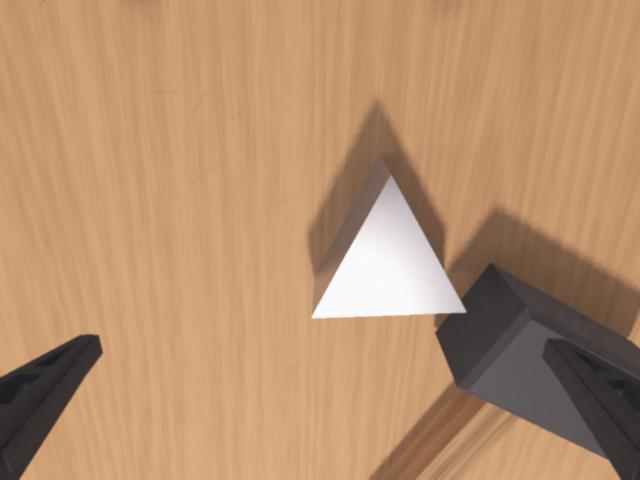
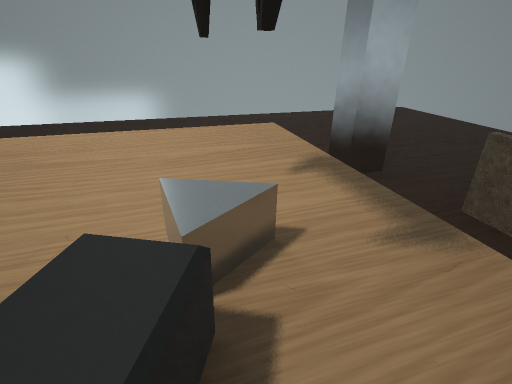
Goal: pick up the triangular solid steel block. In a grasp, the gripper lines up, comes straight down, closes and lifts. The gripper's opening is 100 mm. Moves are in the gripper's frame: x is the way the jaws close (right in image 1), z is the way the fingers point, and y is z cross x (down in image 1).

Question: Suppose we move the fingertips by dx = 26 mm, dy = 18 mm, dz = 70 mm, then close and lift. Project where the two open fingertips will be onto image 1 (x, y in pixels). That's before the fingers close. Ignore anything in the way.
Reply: [261, 275] and [516, 277]

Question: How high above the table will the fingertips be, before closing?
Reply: 41 mm

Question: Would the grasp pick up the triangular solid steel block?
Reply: No

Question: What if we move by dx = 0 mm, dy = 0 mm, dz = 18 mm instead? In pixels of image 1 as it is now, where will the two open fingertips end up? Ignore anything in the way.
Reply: [133, 303] and [511, 306]

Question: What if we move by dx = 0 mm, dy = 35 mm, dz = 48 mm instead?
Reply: [184, 342] and [460, 345]

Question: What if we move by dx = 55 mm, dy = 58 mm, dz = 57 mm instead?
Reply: [332, 378] and [583, 380]
